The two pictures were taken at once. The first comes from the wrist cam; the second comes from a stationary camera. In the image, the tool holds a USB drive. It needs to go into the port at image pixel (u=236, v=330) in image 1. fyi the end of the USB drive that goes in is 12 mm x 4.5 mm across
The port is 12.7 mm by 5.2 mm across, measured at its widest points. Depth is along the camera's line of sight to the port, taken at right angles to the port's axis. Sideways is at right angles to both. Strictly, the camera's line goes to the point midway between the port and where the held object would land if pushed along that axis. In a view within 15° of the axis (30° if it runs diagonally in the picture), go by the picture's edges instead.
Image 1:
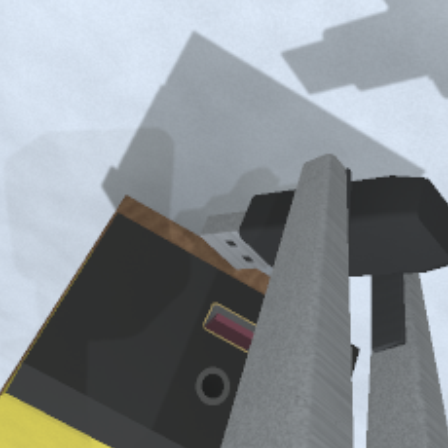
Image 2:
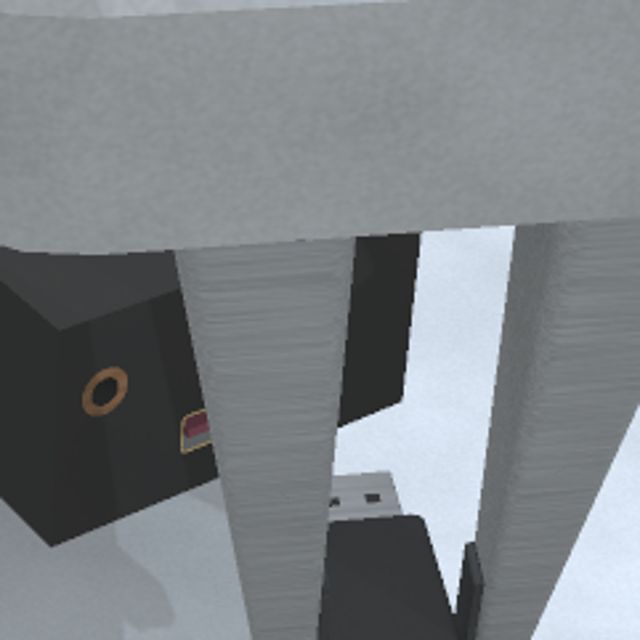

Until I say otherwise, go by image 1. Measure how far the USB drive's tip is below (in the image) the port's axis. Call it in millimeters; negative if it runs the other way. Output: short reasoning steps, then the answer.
Leading end at (222, 242), port at (236, 330)
Gap along the axis ≈ 11.7 mm
Pushed straight in, it lands at (202, 265)
Its miss has a component of 58.3 px toward the top of the picture
Scale that way ≈ 4.97 px/mm
Offset = 58.3 / 4.97 = 11.7 mm
Answer: -11.7

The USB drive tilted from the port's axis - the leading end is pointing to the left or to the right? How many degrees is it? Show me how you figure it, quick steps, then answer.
Leading end at (222, 242)
30 mm back along its center line: (349, 230)
If it were straight, that would be at (283, 172)
The difference has a component of 78.7 px to the right
At about 5.54 px/mm, that's 78.7 / 5.54 = 14.2 mm
Its tail end leans asin(14.2 / 30) = 28° that way, so its leading end points to the left
Answer: 28 degrees left

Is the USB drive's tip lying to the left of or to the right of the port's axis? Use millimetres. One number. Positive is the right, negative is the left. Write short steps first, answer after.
Leading end at (222, 242), port at (236, 330)
Gap along the axis ≈ 11.7 mm
Pushed straight in, it lands at (202, 265)
Its miss has a component of 41.1 px to the left
Scale that way ≈ 4.82 px/mm
Offset = 41.1 / 4.82 = 8.5 mm
Answer: -8.5

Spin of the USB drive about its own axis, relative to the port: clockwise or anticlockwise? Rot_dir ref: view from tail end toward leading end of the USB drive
anticlockwise

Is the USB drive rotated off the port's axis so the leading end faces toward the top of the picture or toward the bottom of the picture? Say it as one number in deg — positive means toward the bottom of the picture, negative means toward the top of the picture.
-10

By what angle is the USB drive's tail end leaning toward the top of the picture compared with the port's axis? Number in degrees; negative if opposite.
-10

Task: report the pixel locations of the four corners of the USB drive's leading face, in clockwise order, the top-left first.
(207, 215), (244, 249), (236, 270), (198, 235)

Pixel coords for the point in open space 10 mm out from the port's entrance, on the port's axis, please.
(255, 314)

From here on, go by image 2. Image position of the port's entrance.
(222, 419)

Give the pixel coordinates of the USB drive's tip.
(345, 487)

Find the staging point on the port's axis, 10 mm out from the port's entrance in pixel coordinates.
(270, 458)

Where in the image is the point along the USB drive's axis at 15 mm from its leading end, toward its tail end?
(364, 560)

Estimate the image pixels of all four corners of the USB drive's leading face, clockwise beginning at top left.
(299, 477), (390, 469), (389, 497), (299, 505)

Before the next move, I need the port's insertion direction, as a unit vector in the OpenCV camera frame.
[-0.63, -0.37, 0.68]

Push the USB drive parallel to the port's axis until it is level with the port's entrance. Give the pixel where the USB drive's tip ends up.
(290, 442)

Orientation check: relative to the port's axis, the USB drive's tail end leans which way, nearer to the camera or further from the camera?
nearer

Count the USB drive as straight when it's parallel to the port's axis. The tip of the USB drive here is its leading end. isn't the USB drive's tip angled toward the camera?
no
